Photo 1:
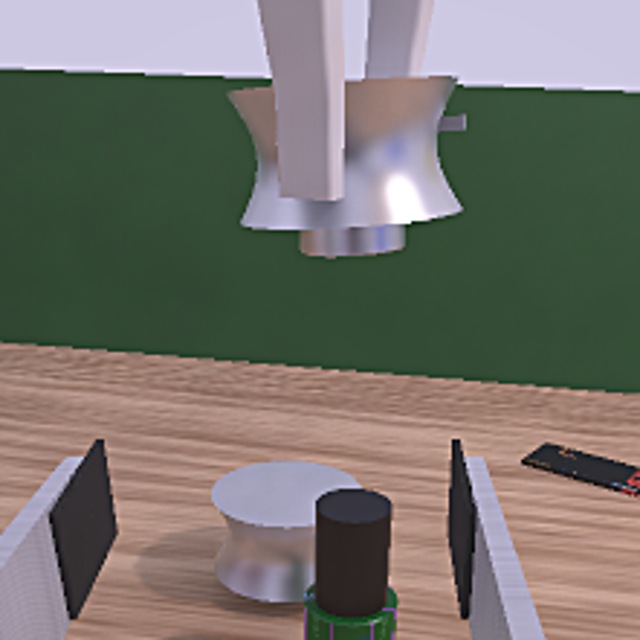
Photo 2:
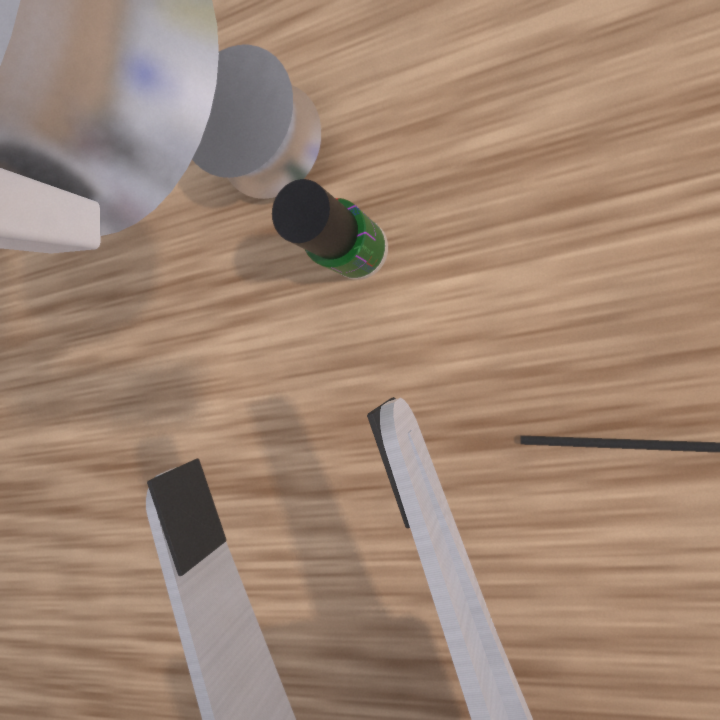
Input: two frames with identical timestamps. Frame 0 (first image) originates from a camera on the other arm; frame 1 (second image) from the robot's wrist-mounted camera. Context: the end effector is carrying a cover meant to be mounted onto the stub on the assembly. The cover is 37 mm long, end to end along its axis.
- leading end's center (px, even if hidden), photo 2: (137, 107)
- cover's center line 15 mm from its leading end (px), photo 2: (65, 67)
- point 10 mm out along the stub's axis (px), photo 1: (354, 472)
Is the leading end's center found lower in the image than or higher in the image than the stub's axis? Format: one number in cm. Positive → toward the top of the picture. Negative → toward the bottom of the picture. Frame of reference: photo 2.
0.14
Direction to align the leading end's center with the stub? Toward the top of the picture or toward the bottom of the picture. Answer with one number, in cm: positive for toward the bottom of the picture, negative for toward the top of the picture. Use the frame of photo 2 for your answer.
0.14
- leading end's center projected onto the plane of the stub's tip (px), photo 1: (346, 500)
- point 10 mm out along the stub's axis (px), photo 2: (286, 202)
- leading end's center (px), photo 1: (353, 248)
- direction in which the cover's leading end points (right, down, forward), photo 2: [0.40, -0.02, 0.91]
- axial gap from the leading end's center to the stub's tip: 7.04 cm
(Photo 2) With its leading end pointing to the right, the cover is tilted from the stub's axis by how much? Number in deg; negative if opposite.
5.8
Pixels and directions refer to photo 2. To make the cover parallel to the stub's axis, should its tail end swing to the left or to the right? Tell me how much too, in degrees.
5.8 degrees right
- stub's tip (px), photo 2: (300, 211)
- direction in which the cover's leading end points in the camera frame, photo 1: [0.06, 0.93, 0.36]
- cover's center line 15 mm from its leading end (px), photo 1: (349, 185)
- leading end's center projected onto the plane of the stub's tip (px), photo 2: (292, 207)
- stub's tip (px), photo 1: (353, 504)
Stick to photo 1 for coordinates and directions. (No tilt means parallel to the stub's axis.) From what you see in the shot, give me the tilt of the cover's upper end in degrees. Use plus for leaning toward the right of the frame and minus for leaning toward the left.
-5.5°
